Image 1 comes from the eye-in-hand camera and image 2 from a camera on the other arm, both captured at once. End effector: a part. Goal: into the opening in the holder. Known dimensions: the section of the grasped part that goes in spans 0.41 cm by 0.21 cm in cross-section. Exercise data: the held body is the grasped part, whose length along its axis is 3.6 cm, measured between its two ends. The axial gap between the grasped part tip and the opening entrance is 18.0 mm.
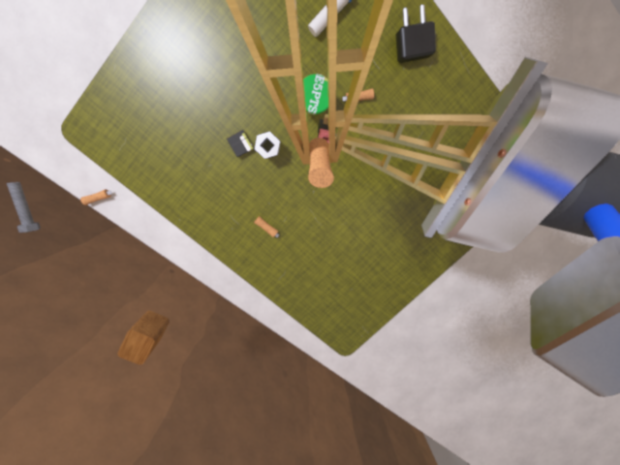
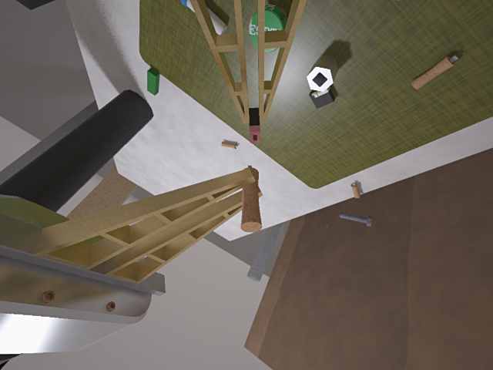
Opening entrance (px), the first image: [326, 138]
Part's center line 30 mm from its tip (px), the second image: [251, 215]
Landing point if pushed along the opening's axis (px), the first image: [318, 130]
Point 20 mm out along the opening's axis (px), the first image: [327, 153]
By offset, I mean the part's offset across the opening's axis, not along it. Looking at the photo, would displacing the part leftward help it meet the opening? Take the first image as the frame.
No
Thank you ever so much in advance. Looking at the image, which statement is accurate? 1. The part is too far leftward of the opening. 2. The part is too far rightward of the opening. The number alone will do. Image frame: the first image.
1
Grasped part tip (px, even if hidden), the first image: [318, 143]
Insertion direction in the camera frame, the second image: [0.00, -0.81, 0.59]
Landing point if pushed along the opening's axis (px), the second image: [249, 145]
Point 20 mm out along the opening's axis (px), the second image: [256, 163]
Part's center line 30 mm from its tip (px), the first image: [320, 170]
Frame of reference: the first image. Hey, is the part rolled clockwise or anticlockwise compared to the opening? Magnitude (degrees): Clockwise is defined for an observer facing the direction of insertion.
Unclear from this view: somewhere between 16 deg clockwise and 18 deg anticlockwise. I'd look again from closer, or from another side.
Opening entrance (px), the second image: [255, 137]
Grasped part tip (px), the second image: [249, 167]
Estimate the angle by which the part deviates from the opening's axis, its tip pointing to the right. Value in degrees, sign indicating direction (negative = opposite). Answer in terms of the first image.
0
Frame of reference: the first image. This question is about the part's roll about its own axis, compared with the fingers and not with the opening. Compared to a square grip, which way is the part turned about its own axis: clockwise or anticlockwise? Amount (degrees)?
Hard to tell from this view: probably between 45 deg clockwise and 11 deg clockwise. I'd look again from closer, or from another side.
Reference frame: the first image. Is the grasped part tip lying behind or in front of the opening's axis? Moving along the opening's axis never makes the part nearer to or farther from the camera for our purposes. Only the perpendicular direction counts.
In front
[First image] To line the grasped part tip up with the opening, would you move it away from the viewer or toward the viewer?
Away
